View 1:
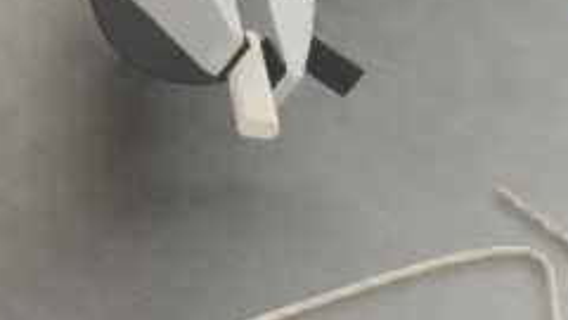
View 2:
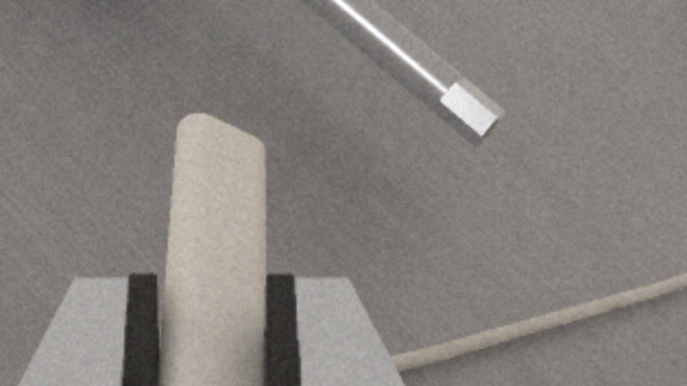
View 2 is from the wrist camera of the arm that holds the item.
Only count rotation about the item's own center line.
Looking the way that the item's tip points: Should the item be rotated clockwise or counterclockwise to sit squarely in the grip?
counterclockwise
